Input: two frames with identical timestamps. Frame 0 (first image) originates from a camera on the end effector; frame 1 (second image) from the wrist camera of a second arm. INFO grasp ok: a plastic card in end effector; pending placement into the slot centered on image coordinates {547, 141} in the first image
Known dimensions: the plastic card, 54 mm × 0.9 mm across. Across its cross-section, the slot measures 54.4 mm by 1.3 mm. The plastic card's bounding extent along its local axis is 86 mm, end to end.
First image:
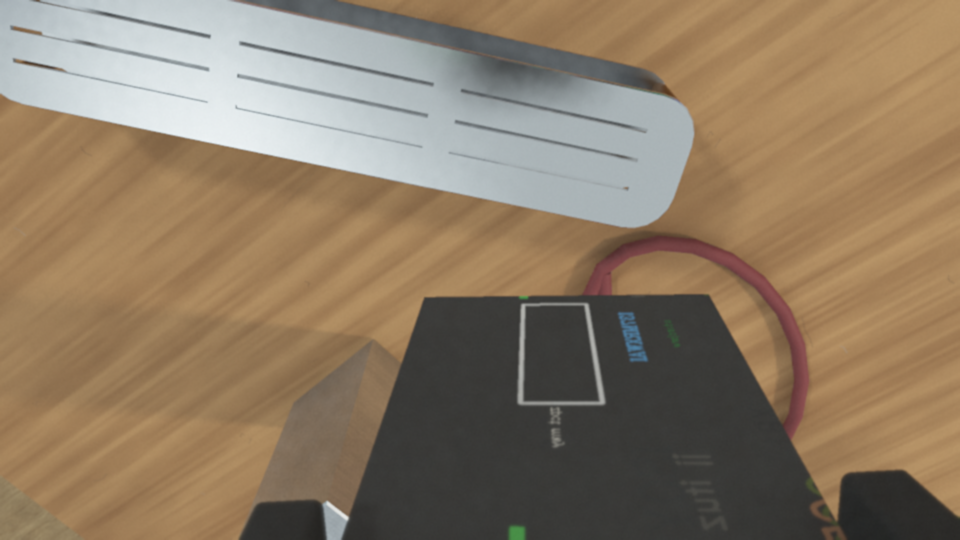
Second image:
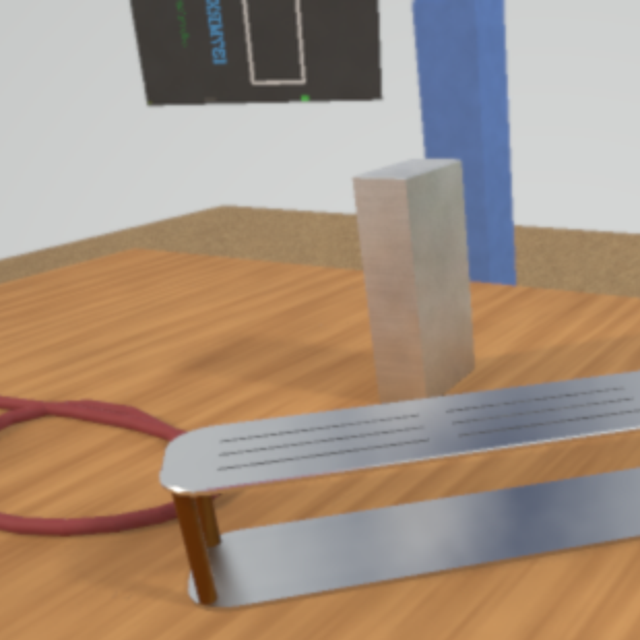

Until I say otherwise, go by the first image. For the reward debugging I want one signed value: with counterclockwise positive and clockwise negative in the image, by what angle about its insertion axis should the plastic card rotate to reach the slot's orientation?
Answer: -14°

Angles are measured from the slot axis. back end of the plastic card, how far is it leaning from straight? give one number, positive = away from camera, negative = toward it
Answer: -6°

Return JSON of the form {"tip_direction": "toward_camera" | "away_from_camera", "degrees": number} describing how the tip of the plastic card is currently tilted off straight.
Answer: {"tip_direction": "away_from_camera", "degrees": 6}

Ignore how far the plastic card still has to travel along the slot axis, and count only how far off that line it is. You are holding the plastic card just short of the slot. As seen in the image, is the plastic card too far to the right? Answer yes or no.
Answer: No

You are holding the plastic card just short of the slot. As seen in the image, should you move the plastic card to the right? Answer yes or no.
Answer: Yes

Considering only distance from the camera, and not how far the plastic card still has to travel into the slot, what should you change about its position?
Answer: Move it closer to the camera

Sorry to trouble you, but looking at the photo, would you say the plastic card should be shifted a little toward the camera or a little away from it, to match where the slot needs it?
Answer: toward

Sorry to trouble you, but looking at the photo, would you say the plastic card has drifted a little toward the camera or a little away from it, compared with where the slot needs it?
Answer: away
